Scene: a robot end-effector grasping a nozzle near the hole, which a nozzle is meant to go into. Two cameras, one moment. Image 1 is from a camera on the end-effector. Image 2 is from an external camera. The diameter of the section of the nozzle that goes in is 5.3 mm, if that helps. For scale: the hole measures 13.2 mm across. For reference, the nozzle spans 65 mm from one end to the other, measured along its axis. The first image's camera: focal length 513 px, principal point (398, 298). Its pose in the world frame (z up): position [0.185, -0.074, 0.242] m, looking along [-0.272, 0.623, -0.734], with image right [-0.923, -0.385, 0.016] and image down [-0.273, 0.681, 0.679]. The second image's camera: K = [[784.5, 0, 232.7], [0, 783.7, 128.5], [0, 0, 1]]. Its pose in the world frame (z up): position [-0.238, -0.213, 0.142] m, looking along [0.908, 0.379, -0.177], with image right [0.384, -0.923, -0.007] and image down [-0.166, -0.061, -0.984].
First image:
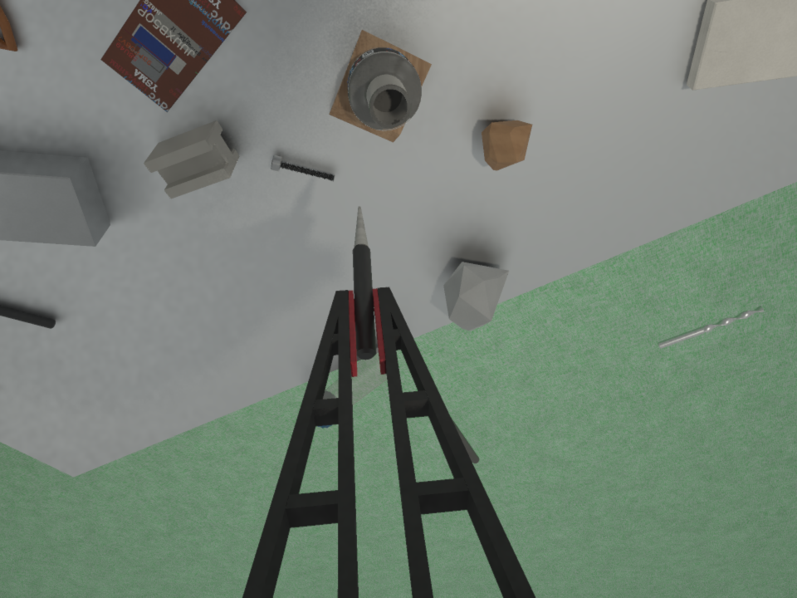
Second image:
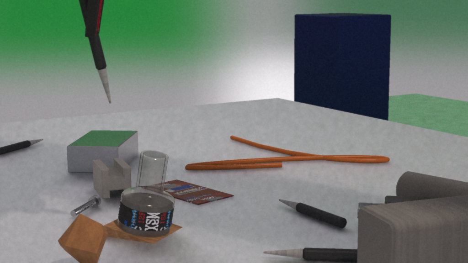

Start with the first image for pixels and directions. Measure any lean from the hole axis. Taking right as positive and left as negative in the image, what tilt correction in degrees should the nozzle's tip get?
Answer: -4°

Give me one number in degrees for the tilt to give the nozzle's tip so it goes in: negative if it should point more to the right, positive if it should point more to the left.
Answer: +4°

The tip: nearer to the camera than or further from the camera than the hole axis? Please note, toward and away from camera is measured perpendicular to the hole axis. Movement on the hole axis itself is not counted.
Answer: further

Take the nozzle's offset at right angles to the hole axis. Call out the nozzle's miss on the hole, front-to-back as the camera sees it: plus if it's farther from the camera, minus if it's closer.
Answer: +28.4 mm

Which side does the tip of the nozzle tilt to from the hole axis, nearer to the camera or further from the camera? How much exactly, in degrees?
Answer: nearer, 21 degrees

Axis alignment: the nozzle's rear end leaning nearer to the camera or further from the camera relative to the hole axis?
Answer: further

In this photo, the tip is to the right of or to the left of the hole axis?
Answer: left

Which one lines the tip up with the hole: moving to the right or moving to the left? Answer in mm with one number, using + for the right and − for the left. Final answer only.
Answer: 18.7
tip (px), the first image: (359, 207)
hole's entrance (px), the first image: (390, 107)
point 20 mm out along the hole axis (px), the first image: (395, 120)
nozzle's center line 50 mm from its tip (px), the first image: (364, 316)
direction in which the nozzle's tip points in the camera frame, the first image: [-0.08, -0.81, 0.58]
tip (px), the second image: (110, 103)
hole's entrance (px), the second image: (154, 154)
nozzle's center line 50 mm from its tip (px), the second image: (89, 19)
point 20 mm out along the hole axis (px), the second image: (159, 121)
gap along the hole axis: 22.4 mm
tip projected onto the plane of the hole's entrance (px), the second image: (105, 139)
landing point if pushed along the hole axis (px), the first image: (357, 186)

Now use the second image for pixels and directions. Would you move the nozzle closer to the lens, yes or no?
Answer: Yes

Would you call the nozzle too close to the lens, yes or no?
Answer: No

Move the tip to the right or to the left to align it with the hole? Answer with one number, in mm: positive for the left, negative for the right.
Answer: -29.5
